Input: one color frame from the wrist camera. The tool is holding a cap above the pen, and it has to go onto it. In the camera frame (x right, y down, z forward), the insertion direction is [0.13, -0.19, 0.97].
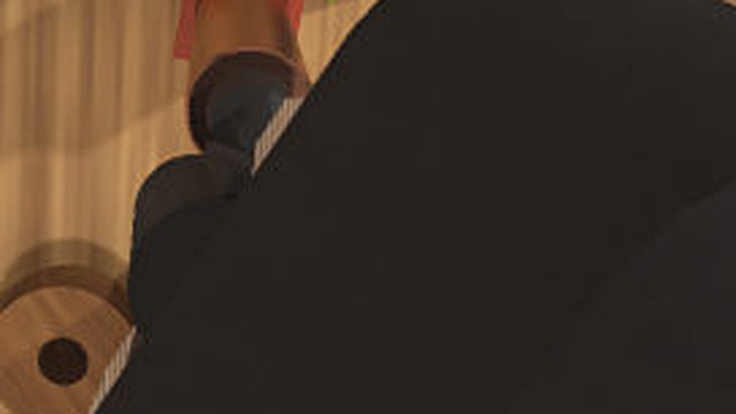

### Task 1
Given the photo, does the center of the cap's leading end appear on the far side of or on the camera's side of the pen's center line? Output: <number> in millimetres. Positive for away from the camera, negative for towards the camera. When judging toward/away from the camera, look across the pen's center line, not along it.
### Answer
10.0
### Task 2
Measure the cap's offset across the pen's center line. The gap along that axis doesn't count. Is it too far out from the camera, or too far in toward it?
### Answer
Too far out from the camera, 10.0 mm.
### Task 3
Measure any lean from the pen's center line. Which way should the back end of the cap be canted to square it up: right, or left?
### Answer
It should be canted left.
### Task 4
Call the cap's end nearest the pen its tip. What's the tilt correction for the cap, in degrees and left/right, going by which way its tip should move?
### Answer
3° right
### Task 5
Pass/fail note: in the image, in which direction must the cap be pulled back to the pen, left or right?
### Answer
Right
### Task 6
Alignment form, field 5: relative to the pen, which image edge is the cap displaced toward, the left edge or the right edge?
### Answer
Left edge
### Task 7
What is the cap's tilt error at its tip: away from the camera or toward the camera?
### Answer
The tip is off by 10° away from the camera.
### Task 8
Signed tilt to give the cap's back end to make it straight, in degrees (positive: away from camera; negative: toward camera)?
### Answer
+10°
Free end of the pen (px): [252, 135]
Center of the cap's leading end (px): [195, 214]
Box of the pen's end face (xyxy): [237, 121, 266, 149]
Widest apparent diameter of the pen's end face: 29 px
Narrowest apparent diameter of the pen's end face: 27 px
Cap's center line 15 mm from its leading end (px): [199, 229]
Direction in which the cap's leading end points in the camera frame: [0.08, -0.01, 1.00]
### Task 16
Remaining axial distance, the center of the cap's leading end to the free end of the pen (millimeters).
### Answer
Can't tell exactly when looking along the axis: about 0 to 14 mm. A side view would help.
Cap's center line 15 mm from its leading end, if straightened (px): [192, 251]
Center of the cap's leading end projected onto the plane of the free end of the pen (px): [195, 209]
